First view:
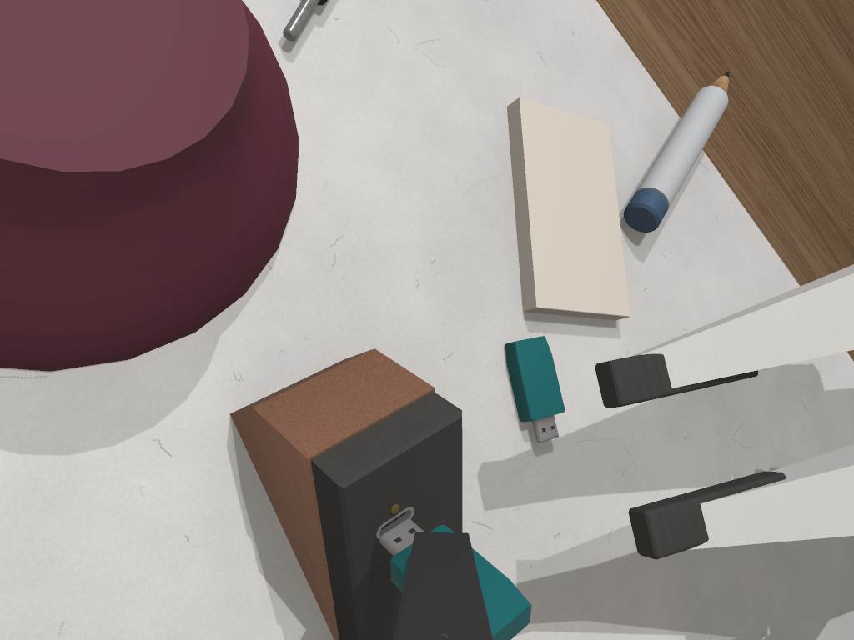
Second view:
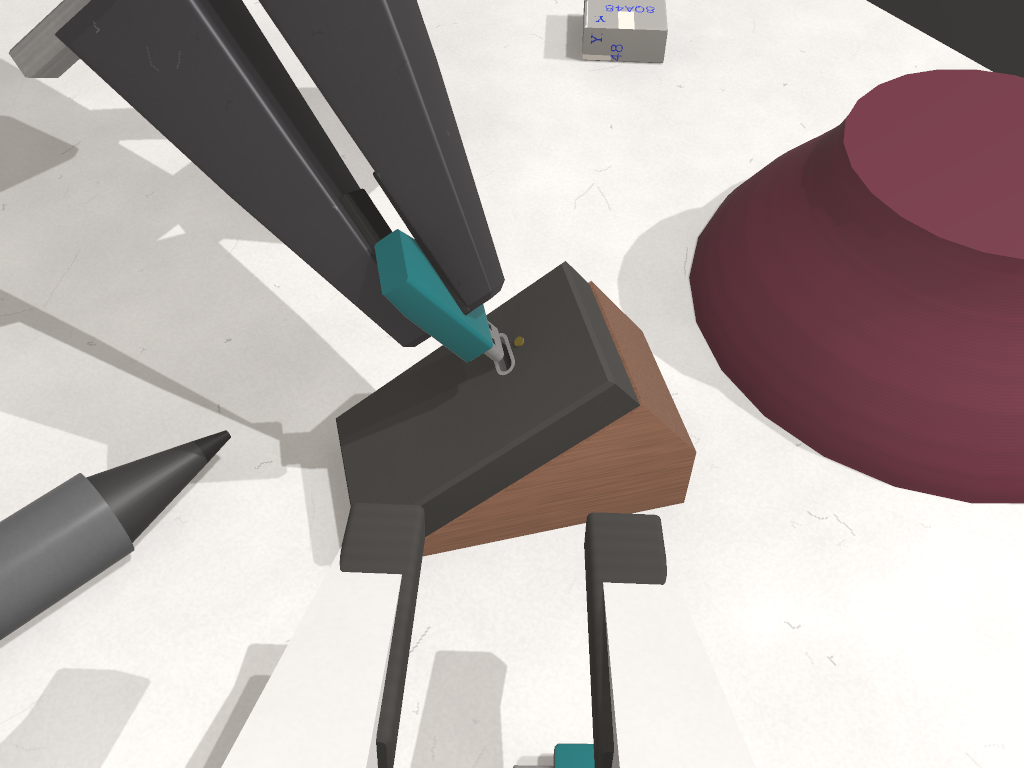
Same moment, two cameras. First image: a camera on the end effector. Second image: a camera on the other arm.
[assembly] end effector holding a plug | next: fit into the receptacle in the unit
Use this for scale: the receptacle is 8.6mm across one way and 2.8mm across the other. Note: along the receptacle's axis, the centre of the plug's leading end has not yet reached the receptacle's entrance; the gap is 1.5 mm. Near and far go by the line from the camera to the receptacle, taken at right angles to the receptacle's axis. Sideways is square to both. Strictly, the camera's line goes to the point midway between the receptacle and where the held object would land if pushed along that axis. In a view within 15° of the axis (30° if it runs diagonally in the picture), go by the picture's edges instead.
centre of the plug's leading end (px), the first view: (394, 530)
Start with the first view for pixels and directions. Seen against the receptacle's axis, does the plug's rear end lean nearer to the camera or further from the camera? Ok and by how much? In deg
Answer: 0 degrees
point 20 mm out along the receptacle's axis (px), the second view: (437, 303)
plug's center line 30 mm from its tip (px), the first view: (502, 629)
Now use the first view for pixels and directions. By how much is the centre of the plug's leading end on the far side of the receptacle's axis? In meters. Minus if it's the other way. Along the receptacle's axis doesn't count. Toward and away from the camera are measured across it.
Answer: -0.001
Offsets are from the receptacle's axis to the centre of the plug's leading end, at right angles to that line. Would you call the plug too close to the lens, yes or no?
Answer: Yes
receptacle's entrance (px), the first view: (395, 523)
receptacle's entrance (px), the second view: (502, 353)
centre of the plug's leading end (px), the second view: (496, 345)
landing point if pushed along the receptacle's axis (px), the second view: (500, 348)
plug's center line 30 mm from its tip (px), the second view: (395, 264)
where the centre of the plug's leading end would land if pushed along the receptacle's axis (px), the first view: (390, 526)
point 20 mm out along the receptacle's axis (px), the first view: (462, 583)
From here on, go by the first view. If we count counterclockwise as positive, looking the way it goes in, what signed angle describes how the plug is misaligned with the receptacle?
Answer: -3°
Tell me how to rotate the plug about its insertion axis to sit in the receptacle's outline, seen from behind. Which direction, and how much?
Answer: Counterclockwise, 3 degrees
